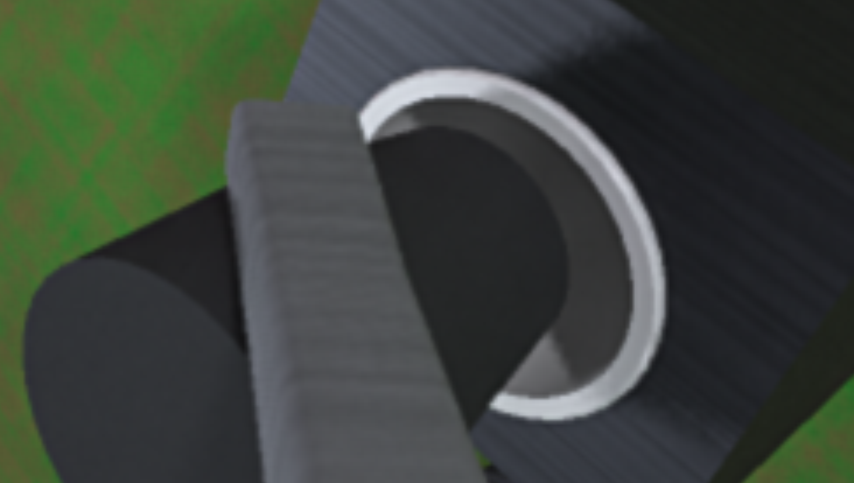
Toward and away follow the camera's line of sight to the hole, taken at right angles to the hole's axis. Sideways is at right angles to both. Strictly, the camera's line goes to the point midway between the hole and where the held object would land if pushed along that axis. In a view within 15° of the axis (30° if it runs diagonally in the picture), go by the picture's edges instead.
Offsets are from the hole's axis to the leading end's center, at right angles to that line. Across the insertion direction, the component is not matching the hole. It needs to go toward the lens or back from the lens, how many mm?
Toward the lens, 1.3 mm.
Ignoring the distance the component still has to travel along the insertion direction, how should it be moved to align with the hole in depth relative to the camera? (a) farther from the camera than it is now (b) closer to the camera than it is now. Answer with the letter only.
b
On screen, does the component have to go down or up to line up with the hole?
Down
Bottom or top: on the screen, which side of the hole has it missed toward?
top
